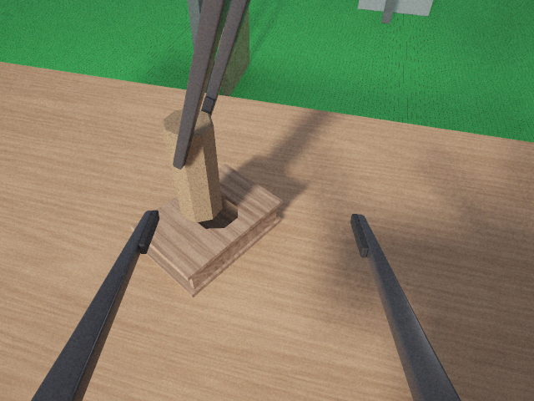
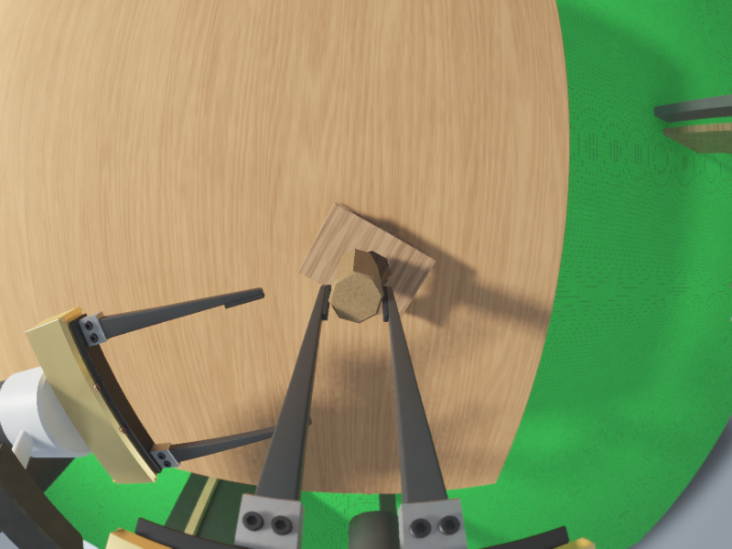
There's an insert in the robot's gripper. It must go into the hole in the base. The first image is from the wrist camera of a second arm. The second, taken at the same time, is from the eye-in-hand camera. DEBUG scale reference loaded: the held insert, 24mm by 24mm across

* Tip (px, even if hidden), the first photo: (201, 207)
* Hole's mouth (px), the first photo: (215, 211)
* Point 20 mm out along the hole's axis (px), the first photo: (213, 189)
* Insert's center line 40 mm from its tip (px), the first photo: (192, 156)
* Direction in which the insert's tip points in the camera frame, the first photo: [-0.01, 0.69, 0.72]
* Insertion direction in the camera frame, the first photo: [-0.01, 0.69, 0.72]
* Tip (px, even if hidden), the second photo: (357, 267)
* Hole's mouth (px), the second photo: (369, 271)
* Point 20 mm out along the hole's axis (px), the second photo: (370, 279)
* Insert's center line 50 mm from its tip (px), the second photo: (356, 291)
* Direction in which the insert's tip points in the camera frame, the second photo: [-0.02, -0.25, 0.97]
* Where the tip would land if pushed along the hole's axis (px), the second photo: (357, 264)
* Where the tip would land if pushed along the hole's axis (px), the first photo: (203, 219)

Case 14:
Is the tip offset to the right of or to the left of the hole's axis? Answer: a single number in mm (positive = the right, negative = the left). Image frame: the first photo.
-8.5

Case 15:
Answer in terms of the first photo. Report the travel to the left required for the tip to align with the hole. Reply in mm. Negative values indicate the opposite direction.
-8.5

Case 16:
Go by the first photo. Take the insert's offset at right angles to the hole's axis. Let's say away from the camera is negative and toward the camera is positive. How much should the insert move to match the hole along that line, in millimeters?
-5.3 mm

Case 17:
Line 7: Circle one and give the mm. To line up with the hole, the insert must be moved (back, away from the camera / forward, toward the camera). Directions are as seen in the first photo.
Back, away from the camera, 5.3 mm

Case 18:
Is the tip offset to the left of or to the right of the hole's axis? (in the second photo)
Left

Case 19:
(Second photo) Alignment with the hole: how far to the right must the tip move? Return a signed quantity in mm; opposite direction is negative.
8.3

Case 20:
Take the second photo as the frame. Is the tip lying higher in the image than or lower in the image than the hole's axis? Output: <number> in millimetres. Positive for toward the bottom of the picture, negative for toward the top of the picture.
-5.5

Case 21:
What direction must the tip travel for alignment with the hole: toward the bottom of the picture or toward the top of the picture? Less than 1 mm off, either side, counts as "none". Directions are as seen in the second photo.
Down
